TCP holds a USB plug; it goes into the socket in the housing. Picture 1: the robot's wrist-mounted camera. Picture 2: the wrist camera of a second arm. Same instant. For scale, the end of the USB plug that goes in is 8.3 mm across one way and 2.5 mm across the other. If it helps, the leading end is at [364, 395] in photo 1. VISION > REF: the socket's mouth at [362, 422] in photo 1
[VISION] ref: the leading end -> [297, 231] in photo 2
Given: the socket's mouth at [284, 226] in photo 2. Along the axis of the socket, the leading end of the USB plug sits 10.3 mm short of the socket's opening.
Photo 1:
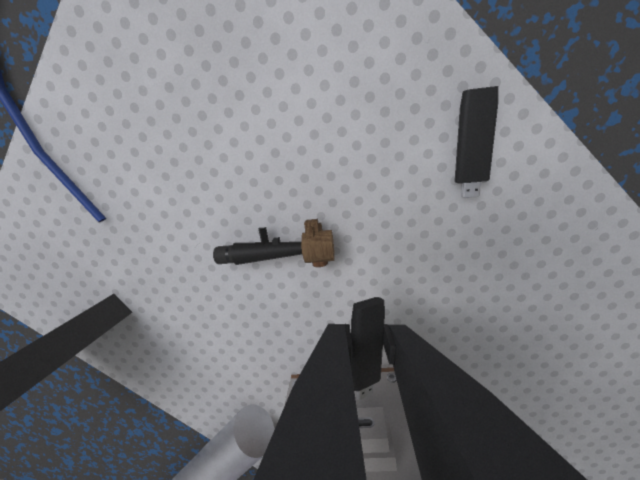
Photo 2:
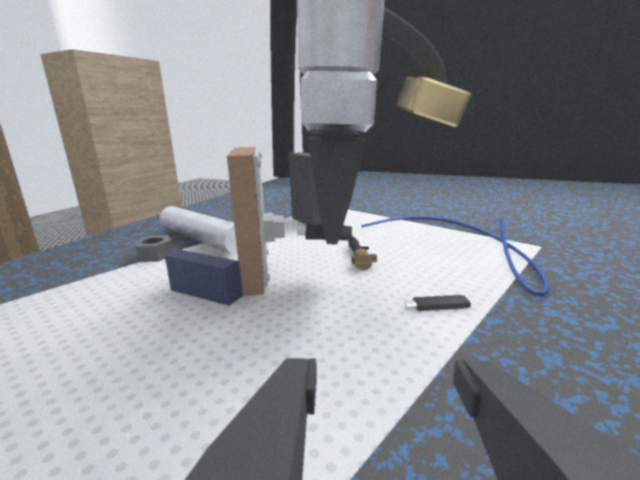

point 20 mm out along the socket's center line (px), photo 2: [308, 224]
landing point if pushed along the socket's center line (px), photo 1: [367, 412]
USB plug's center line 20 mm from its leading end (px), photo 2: [321, 232]
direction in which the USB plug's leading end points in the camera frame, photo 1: [0.01, 0.96, 0.27]
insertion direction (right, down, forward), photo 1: [0.17, 0.94, 0.30]
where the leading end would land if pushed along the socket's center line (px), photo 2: [284, 232]
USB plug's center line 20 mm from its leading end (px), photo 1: [366, 356]
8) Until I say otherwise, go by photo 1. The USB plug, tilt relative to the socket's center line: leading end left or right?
left
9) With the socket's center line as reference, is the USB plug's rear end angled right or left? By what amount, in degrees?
9 deg right
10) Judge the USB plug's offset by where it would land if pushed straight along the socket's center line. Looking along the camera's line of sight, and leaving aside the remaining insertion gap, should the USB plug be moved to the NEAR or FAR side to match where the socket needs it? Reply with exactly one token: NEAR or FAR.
NEAR
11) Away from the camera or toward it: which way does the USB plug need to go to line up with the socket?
toward
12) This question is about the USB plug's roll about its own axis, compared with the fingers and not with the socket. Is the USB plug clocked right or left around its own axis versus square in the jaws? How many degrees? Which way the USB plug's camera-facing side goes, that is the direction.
29 deg right
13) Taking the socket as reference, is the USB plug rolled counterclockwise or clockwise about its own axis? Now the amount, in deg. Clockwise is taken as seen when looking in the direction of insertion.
32 deg counterclockwise
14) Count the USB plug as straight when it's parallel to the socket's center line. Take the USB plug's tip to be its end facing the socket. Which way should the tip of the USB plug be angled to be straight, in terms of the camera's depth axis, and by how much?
Away from the camera, 2°
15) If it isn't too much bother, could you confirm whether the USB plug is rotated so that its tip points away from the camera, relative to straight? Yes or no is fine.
No
